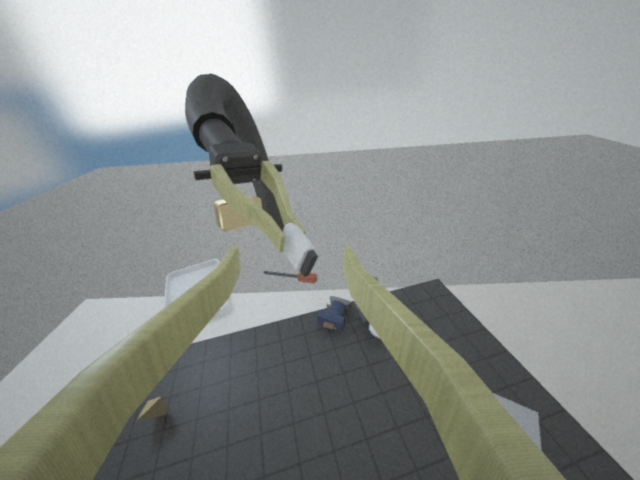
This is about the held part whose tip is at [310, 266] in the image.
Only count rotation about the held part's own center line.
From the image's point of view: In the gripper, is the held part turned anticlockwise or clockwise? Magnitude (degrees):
clockwise, 13°
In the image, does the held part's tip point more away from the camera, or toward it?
toward
